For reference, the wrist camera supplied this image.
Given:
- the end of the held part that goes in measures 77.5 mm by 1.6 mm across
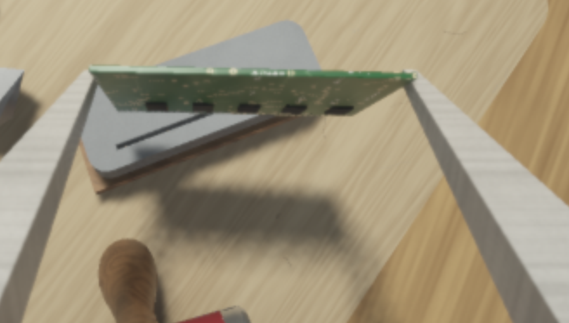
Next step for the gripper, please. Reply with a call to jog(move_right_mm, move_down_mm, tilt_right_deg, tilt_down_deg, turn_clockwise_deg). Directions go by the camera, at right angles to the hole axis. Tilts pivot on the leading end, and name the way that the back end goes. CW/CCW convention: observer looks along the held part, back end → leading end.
jog(-4.8, -7.7, 2, -5, -22)
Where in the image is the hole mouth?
[215, 110]
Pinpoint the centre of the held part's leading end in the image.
[235, 111]
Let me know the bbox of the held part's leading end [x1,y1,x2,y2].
[123, 107, 346, 116]
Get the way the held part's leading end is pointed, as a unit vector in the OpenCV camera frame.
[-0.05, 0.26, 0.96]
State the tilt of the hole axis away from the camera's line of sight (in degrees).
14.1 degrees
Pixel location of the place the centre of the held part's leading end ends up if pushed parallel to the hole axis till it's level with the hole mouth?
[227, 131]
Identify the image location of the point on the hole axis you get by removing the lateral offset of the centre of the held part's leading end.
[221, 89]
